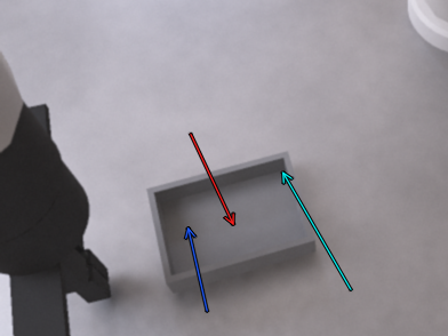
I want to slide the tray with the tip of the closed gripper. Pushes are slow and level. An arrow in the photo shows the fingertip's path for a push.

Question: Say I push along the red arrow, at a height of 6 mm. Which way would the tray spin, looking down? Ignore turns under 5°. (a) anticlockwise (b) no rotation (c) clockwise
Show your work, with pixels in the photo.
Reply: The push goes from (190, 134) to (233, 223).
In the photo, it goes mostly down.
The center of mass is at (232, 222).
The push's line passes through the center of mass.
Pushing down, through the center of mass, slides it with almost no turn.
Answer: b
